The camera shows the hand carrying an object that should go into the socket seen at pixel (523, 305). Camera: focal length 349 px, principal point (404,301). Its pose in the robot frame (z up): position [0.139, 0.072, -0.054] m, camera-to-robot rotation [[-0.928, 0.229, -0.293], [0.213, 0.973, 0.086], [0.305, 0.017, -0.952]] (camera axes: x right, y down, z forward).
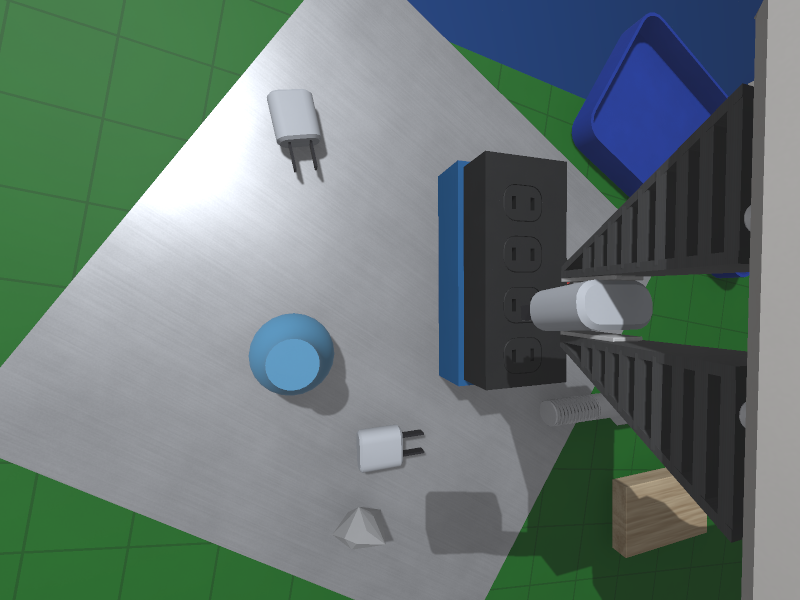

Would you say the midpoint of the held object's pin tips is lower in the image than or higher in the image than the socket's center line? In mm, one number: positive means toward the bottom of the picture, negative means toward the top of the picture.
+3.7
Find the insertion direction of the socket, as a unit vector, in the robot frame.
[0.00, 0.00, -1.00]
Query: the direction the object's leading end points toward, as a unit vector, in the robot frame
[-0.09, 0.13, -0.99]
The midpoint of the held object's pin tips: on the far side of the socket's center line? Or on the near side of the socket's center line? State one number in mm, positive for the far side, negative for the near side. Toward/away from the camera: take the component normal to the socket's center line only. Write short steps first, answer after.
Leading end at (535,313), socket at (523,305)
Gap along the axis ≈ 49.8 mm
Pushed straight in, it lands at (477,308)
Its miss has a component of 45.7 px to the near side
Scale that way ≈ 1.5 px/mm
Offset = 45.7 / 1.5 = 30.5 mm
Answer: -30.5
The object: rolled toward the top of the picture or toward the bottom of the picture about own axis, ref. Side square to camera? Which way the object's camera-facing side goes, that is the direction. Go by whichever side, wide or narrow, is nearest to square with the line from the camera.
up
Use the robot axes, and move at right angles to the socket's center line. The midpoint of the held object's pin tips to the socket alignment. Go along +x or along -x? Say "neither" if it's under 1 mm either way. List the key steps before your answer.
Move toward the bottom of the picture ≈ -3.7 mm, along [0.28, 0.96, 0.00]
Move to the far side ≈ 30.4 mm, along [-0.96, 0.28, 0.00]
x: -3.7 × 0.28 + 30.4 × -0.96 = -30.2 mm
Answer: -x
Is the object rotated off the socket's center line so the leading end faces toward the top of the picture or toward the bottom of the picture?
down
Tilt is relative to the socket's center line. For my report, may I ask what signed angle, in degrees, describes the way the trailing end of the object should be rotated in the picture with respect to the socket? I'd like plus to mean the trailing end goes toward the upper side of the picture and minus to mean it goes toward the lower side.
-6°
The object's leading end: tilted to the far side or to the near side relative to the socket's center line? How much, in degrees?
far side, 7 deg
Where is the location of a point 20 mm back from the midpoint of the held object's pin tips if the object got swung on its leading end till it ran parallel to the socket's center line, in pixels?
(571,315)
